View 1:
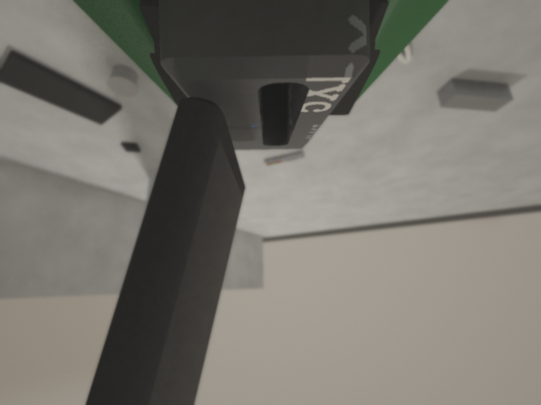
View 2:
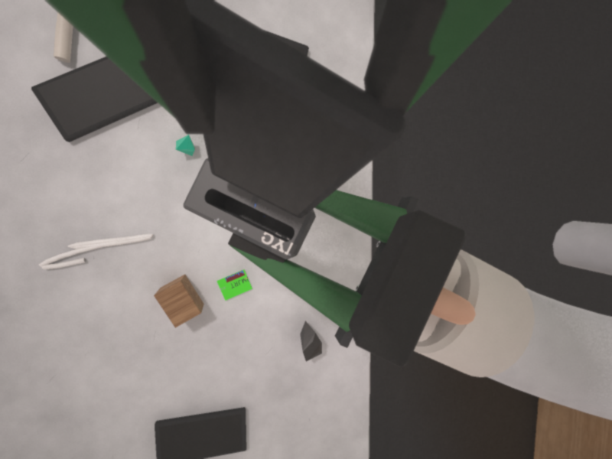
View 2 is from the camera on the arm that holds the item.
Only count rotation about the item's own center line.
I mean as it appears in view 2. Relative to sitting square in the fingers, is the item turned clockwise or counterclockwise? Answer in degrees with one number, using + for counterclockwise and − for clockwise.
-27

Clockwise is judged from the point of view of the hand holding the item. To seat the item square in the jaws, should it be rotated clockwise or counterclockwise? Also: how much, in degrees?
counterclockwise, 27°

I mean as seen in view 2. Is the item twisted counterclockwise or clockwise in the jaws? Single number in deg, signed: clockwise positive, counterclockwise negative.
27
